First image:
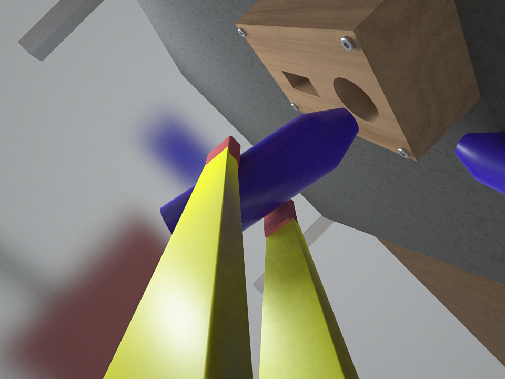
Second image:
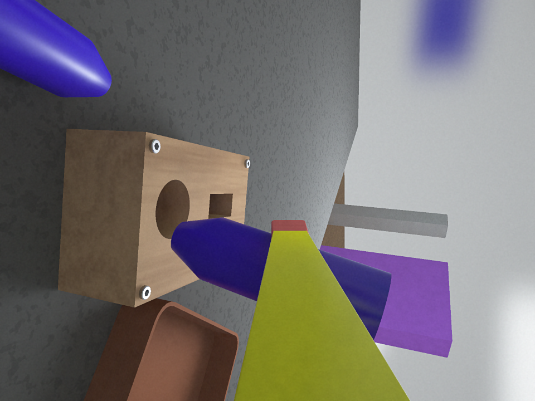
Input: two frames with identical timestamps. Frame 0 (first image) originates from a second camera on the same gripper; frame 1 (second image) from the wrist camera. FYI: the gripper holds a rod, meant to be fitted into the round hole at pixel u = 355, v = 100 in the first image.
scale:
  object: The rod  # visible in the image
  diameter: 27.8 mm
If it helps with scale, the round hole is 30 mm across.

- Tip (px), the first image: (348, 120)
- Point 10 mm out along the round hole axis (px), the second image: (191, 211)
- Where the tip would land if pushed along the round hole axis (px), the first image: (375, 94)
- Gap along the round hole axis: 16.6 mm
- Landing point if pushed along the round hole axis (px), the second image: (147, 231)

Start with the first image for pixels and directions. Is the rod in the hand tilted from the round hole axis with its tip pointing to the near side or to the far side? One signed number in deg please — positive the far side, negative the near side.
4

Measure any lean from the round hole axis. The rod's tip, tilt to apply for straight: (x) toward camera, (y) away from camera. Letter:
x
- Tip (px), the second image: (179, 236)

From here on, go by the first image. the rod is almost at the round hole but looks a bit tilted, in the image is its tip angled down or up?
its tip is angled down.

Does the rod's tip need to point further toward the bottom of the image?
No
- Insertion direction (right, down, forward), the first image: [0.71, -0.71, 0.00]
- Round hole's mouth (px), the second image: (173, 209)

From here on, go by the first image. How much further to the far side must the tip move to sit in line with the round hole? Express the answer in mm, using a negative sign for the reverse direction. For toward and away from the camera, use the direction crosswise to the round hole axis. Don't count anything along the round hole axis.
21.3

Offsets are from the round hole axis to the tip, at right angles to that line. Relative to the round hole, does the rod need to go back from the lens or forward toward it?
Back from the lens, 21.3 mm.
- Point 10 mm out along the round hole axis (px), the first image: (341, 114)
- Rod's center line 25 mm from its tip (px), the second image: (230, 254)
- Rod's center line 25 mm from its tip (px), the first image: (302, 152)

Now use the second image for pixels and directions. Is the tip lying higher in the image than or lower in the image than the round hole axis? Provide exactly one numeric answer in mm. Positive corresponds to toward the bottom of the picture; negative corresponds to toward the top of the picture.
12.1

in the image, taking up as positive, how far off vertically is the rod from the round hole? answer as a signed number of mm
-12.1 mm

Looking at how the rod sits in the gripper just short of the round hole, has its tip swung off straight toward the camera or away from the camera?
Its tip has swung 5° toward the camera.

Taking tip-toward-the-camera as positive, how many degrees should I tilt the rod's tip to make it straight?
-5 degrees
